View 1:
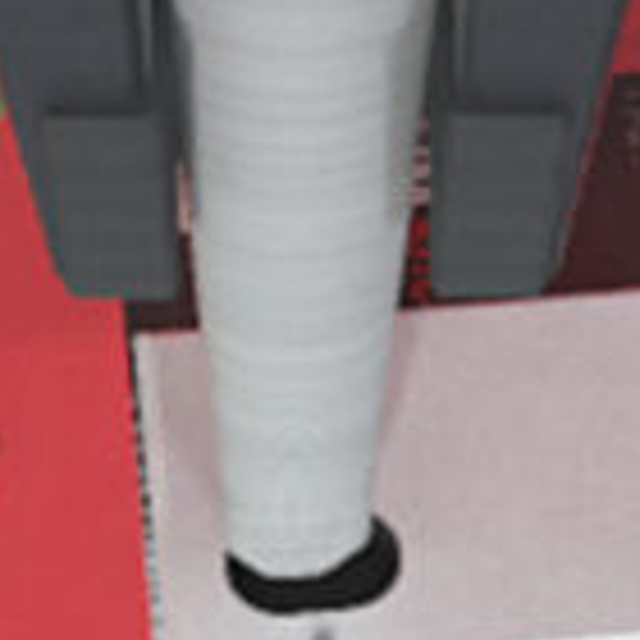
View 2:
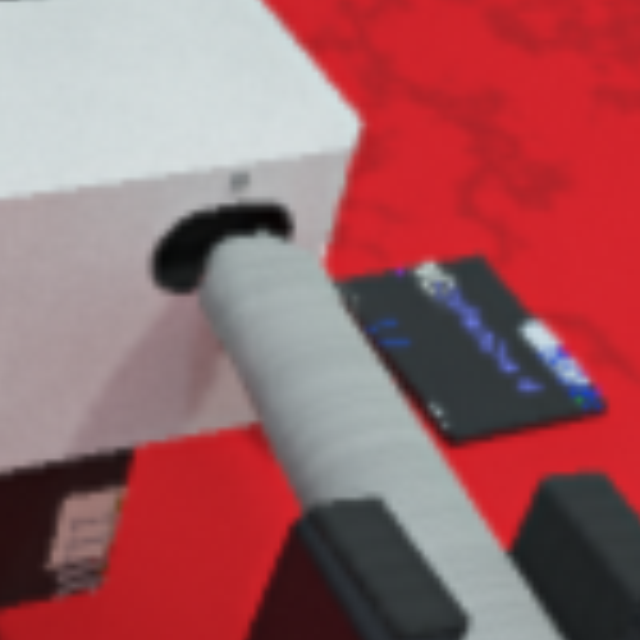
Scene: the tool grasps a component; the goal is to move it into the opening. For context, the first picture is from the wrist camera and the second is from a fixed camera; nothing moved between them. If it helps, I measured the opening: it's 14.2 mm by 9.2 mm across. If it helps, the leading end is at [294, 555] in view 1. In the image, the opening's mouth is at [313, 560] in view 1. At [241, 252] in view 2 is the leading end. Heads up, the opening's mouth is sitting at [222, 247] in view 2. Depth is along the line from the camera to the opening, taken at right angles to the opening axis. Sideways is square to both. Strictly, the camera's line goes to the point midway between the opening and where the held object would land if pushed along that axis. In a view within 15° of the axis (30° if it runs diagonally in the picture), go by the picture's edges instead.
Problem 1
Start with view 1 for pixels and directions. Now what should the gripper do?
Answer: Tilt the component's back end 8° toward the camera, pivoting on its leading end. Shift the component 1.6 mm right. Then guide it straight in.
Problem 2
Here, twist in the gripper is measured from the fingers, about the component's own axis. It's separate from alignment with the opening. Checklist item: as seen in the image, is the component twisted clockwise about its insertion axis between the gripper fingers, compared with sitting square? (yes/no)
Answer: No
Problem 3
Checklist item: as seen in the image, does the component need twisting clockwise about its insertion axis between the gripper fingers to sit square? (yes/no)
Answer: Yes
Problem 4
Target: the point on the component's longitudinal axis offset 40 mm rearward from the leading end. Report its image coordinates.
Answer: [300, 156]
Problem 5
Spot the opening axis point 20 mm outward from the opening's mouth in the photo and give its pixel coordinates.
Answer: [313, 416]
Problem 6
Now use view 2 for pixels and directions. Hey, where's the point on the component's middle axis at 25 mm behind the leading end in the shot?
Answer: [354, 452]
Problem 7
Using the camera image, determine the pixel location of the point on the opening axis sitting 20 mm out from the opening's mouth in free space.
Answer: [324, 383]
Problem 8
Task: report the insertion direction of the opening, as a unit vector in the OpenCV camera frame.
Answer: [-0.46, -0.62, 0.64]
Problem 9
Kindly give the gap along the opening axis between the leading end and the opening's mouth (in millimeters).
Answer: 1.0 mm
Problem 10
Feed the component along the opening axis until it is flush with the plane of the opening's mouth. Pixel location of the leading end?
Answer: [236, 245]
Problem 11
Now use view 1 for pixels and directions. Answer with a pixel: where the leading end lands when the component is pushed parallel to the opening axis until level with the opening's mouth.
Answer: [294, 562]
